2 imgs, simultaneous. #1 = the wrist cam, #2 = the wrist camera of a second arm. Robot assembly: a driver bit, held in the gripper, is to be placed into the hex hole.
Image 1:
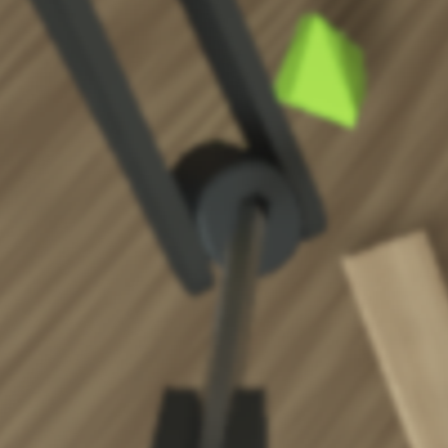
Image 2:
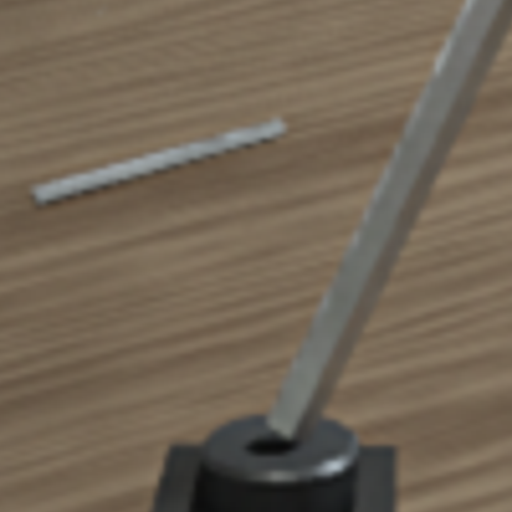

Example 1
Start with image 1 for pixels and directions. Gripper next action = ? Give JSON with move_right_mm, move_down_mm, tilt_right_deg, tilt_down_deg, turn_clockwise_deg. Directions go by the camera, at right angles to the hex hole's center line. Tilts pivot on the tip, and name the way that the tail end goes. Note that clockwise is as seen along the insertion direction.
{"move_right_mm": 1.2, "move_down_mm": -0.7, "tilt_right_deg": 22, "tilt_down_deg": -12, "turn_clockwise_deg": -19}
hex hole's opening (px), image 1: (253, 209)
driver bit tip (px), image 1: (248, 217)
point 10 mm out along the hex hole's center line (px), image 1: (279, 227)
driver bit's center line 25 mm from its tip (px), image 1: (234, 311)
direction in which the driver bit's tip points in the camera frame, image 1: [0.00, -0.44, 0.90]
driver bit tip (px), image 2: (286, 432)
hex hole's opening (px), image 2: (270, 446)
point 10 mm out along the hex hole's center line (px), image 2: (268, 339)
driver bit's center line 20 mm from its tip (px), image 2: (382, 234)
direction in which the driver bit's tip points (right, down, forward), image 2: [-0.43, 0.89, 0.16]
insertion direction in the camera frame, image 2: [0.00, 0.97, 0.25]
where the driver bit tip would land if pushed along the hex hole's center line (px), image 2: (286, 445)
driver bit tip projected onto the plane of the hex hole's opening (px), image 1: (245, 215)
